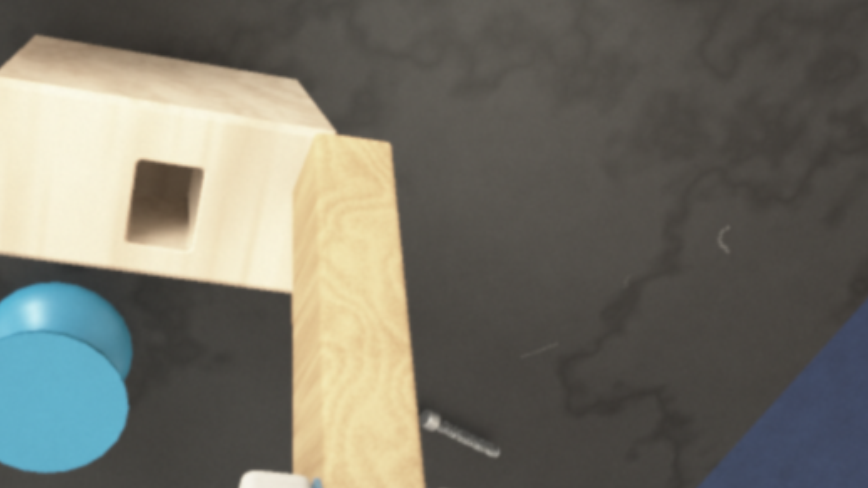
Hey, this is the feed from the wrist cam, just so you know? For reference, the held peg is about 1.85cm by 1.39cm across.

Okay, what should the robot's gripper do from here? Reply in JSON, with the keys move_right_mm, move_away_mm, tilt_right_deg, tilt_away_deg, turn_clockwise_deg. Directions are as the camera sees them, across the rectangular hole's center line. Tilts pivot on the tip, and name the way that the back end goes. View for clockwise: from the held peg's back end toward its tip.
{"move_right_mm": -34.7, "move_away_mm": 3.1, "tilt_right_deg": 14, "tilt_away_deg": -30, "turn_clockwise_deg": 1}
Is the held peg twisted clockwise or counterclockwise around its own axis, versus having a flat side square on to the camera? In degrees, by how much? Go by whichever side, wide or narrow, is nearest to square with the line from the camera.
clockwise, 18°
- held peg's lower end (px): (339, 170)
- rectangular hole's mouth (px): (164, 207)
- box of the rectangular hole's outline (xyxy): [125, 159, 205, 252]
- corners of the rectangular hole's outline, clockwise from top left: (137, 159), (205, 169), (191, 252), (125, 243)
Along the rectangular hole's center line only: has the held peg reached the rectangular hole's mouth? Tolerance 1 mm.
no
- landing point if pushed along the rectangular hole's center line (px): (323, 146)
